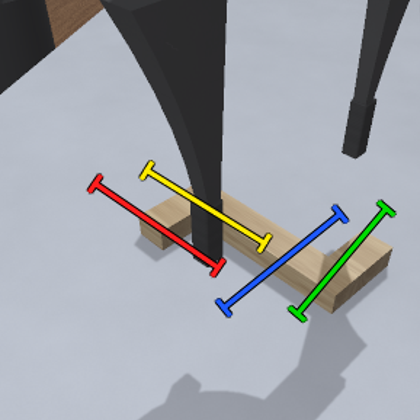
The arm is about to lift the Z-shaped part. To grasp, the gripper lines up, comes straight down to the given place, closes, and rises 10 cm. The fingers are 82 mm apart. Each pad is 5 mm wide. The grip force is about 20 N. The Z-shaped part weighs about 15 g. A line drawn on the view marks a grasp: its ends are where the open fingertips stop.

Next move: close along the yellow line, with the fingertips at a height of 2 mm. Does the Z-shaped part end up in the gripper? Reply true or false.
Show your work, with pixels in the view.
Open fingertips: (146, 170) and (264, 243)
Way in: a finger hits the Z-shaped part at (261, 234).
Answer: false
